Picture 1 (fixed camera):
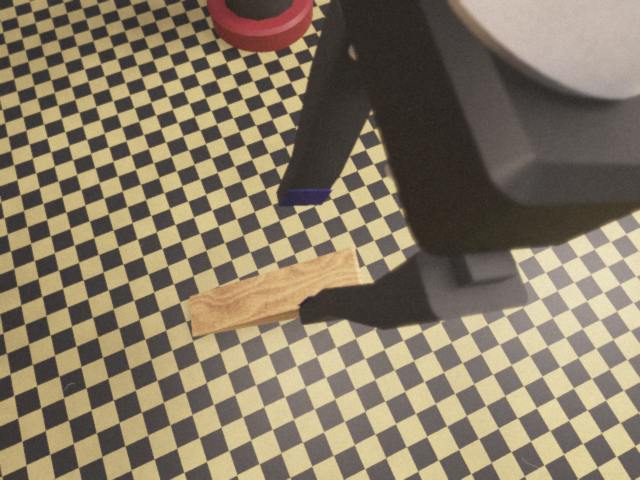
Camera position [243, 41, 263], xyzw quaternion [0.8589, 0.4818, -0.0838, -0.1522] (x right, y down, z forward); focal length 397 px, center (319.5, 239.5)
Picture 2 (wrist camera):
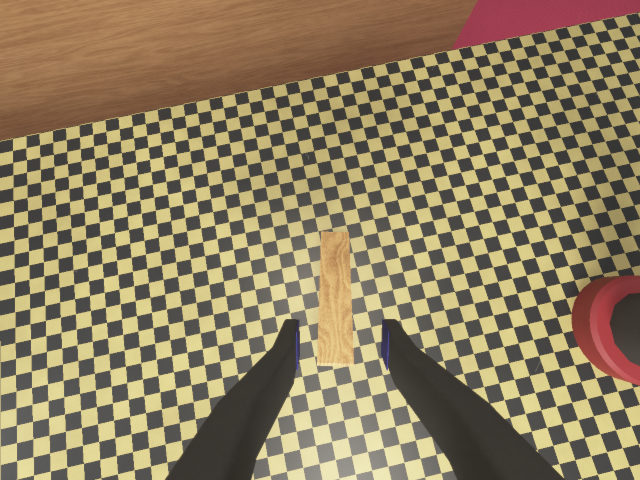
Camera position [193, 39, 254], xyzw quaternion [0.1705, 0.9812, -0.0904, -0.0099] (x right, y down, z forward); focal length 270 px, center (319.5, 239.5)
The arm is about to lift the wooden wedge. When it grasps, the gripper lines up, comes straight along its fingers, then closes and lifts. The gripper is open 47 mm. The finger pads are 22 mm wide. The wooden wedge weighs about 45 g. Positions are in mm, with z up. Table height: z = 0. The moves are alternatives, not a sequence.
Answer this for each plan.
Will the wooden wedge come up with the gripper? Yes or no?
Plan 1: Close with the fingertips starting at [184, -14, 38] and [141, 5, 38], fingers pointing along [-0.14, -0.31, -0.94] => No
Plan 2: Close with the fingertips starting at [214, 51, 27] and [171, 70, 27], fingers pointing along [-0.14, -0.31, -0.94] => Yes
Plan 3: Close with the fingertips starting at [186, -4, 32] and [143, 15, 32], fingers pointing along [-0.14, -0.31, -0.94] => No
